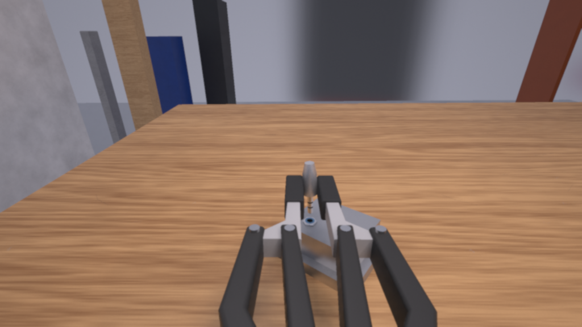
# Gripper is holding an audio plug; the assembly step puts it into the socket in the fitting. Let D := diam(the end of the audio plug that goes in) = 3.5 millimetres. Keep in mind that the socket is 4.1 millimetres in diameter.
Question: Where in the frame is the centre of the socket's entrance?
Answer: [309, 220]
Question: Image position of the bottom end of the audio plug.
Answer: [310, 212]
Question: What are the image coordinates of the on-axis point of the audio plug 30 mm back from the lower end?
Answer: [309, 170]
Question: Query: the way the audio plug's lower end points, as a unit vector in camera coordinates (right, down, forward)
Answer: [0.04, 0.93, 0.38]
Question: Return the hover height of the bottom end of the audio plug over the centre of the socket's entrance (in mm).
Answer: 8.3 mm
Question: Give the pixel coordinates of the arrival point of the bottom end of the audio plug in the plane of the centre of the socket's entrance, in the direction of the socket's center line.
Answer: [310, 223]
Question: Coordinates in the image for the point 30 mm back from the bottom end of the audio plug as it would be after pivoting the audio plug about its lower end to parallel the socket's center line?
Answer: [311, 171]
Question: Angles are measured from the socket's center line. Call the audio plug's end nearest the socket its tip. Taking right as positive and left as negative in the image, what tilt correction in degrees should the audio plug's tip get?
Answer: -2°
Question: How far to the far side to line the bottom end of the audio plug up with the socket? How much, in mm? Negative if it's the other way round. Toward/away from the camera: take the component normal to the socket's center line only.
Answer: 2.6
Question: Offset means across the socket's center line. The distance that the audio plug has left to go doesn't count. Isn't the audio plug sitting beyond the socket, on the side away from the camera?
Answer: No
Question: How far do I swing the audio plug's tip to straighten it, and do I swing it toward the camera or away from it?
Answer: 3°, away from the camera
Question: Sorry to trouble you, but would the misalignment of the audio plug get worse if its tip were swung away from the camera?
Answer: No
